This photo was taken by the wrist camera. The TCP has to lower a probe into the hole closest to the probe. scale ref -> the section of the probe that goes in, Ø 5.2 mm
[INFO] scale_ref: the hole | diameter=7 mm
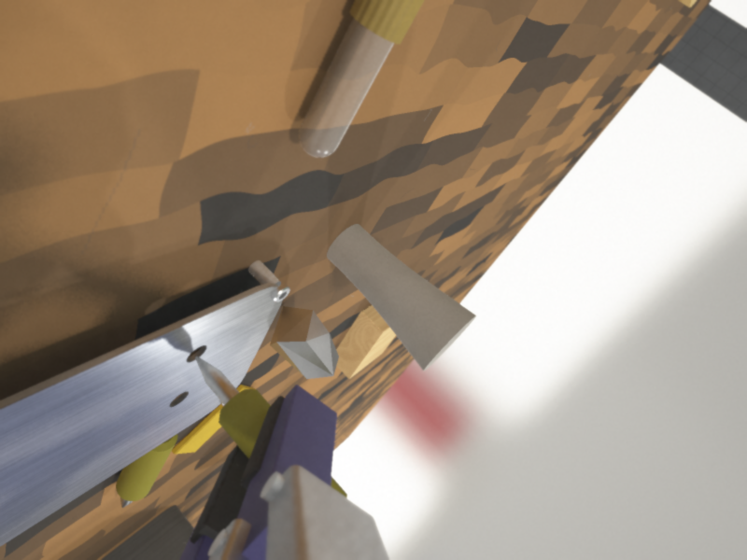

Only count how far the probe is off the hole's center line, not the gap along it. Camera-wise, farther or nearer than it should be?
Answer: Nearer

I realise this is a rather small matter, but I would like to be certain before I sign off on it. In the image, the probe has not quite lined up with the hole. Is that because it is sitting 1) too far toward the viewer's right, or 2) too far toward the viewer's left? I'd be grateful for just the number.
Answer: 2

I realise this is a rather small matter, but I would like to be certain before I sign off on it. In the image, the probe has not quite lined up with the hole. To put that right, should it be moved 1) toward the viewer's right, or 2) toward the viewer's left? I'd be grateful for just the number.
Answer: 1

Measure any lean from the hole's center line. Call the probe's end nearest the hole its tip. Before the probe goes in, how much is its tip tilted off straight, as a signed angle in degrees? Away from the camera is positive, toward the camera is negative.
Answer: -3.3°

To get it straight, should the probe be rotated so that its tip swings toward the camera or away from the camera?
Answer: Away from the camera

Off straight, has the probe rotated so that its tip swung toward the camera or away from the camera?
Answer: Toward the camera
